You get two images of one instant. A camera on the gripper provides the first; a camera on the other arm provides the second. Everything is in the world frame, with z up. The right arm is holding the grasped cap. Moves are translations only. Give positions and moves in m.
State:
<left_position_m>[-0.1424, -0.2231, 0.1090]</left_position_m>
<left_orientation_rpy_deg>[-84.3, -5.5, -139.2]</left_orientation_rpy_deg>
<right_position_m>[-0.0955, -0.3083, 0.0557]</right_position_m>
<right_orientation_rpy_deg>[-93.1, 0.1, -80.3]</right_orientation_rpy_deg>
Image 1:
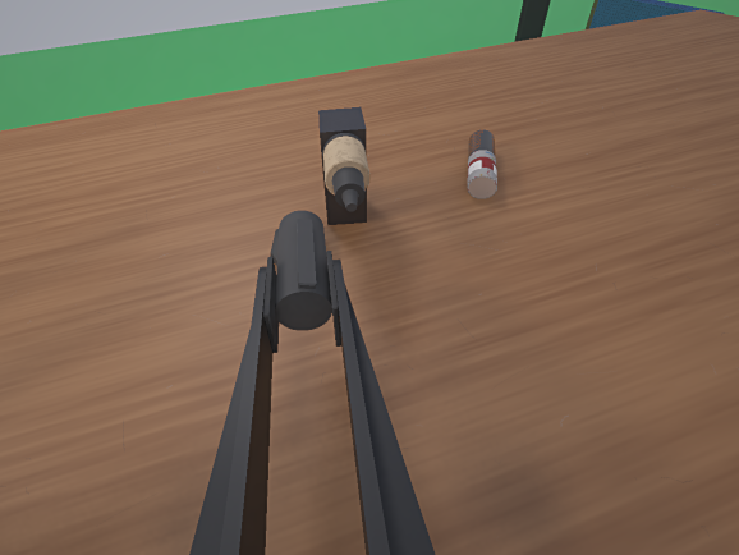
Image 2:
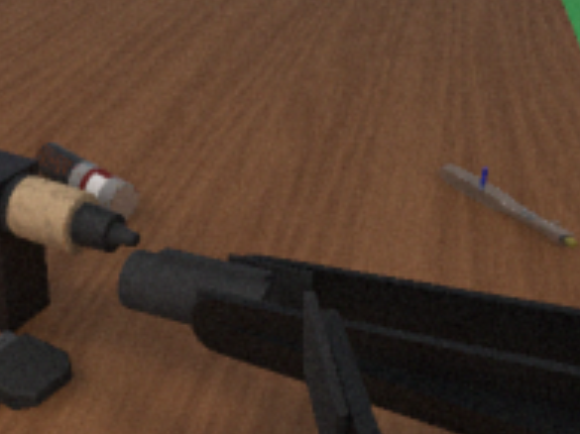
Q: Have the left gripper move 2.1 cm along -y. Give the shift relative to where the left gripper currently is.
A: [0.0000, -0.0210, 0.0000]
